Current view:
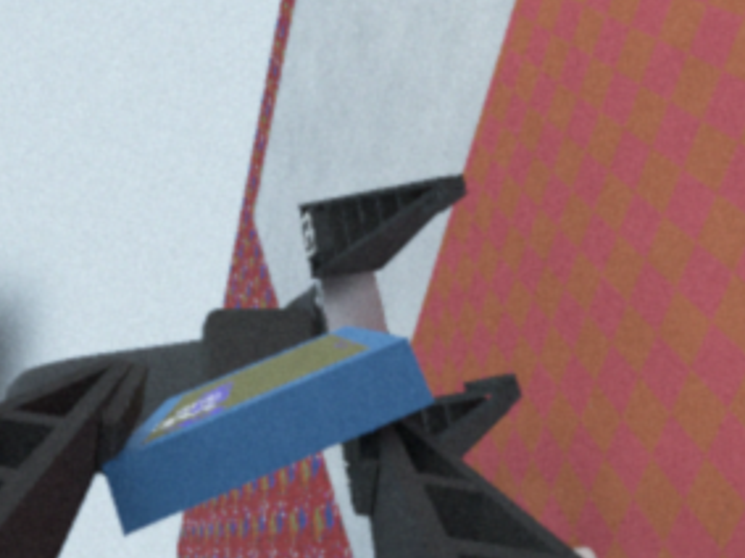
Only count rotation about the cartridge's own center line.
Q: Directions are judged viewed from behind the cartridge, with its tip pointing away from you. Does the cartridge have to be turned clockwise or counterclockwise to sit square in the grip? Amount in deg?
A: 30° clockwise

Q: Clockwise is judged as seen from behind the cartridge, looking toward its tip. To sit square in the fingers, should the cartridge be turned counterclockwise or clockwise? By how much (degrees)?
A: 30° clockwise

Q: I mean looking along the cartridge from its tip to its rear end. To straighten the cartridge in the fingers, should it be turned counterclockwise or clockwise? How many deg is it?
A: 30° counterclockwise

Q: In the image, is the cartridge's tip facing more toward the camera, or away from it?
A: Away
